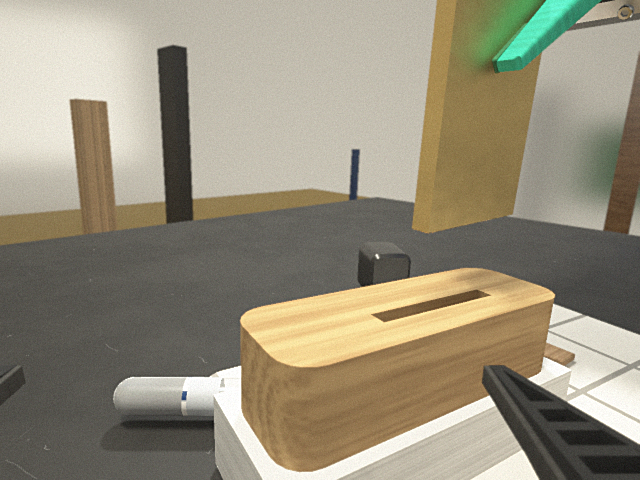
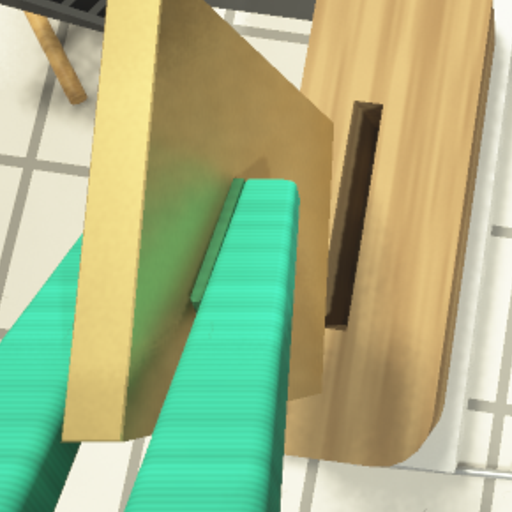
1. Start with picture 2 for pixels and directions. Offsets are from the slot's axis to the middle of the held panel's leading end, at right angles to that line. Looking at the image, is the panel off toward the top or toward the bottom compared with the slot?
It's off toward the bottom of the image.
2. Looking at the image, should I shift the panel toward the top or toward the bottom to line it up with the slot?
Shift it toward the top of the image.
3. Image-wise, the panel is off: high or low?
Low
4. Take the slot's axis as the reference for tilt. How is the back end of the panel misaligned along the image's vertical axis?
Tilted up
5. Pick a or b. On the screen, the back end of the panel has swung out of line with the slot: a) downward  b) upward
b
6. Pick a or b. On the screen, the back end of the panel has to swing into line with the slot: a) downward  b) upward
a
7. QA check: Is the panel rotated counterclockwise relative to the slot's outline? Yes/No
Yes
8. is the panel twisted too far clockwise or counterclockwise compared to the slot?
counterclockwise
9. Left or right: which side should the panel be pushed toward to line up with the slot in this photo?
right
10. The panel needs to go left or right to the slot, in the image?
Right
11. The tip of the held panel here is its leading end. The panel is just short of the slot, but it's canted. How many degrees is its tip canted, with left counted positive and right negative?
-3°
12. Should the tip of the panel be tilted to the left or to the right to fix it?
The tip should be tilted to the left.
